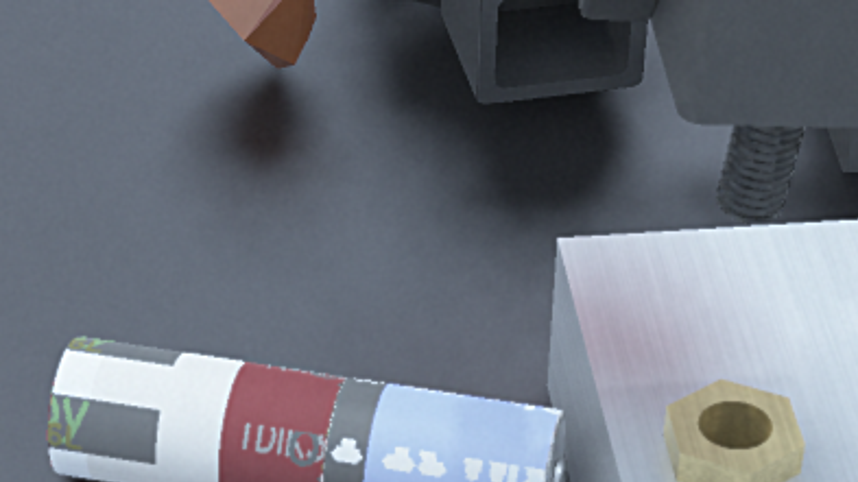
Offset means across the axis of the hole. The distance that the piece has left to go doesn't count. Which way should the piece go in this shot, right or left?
It should go right.
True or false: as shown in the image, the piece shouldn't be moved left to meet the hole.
True
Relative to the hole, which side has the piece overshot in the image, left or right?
Left
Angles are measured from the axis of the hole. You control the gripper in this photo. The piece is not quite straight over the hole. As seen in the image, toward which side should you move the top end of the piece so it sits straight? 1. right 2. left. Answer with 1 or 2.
2
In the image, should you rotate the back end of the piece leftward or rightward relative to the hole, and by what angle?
Leftward, 6°
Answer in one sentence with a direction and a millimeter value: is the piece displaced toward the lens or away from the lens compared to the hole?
It is displaced 6.5 mm away from the lens.
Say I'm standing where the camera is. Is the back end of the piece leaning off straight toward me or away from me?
Toward
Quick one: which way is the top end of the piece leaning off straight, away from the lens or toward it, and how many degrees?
Toward the lens, 2°
